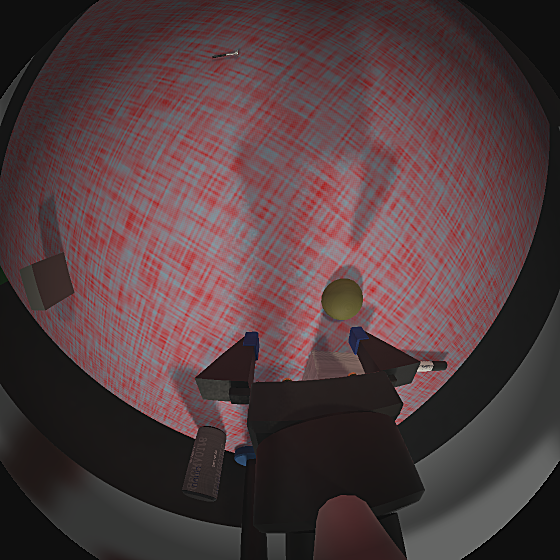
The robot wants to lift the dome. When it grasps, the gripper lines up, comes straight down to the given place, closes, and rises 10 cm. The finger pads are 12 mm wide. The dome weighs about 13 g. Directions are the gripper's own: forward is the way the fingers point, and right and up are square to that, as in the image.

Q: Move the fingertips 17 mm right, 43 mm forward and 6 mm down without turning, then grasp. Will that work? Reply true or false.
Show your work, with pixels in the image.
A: Open fingertips: [279, 318] and [350, 314]
Their height above the table: 11 mm
Way in: a finger hits the dome at [355, 312].
Answer: false

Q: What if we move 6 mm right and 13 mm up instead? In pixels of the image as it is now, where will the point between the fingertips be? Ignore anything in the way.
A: [313, 323]
